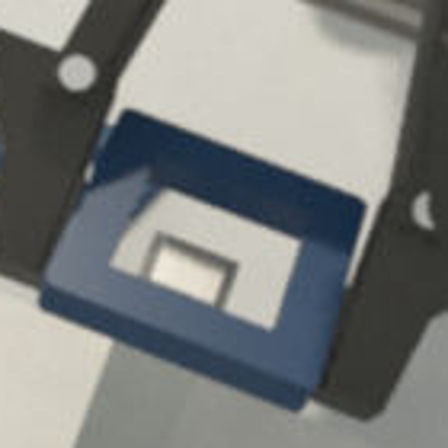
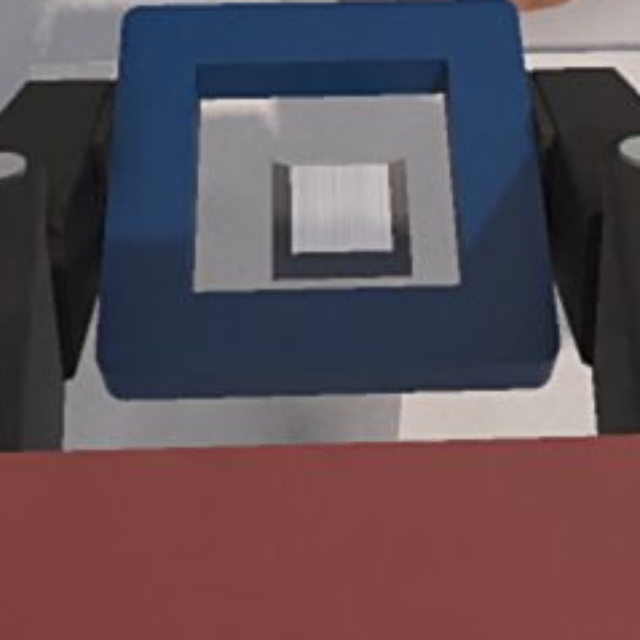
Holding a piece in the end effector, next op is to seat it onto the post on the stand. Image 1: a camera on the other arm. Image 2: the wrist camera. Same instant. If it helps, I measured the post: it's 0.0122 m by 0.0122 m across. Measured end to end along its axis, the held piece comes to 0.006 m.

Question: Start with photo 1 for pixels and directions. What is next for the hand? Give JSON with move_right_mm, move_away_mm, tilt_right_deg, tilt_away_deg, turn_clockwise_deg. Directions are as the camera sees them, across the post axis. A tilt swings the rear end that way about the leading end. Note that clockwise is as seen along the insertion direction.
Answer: {"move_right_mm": -1.4, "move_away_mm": 0.0, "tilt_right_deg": 0, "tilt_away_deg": 0, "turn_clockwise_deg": 0}
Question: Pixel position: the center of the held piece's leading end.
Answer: [202, 266]
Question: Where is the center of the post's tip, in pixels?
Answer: [190, 268]
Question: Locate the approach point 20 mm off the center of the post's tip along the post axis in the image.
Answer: [232, 164]
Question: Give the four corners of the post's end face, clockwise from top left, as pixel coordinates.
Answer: [168, 234], [229, 258], [213, 302], [150, 277]
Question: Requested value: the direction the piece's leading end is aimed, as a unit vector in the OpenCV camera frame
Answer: [-0.21, 0.71, 0.67]
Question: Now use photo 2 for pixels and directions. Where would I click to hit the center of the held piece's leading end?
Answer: [325, 201]
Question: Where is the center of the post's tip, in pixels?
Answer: [340, 207]
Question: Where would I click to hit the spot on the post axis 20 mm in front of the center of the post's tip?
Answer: [340, 75]
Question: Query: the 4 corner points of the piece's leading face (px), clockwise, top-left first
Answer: [130, 42], [510, 33], [554, 390], [103, 403]
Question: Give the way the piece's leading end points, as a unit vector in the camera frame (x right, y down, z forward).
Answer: [0.00, 0.56, 0.83]
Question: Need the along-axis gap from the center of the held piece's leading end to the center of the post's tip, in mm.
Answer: 1
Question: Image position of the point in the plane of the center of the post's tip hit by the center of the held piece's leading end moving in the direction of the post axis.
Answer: [325, 208]
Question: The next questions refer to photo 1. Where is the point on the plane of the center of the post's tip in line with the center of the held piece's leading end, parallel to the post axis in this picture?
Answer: [200, 271]
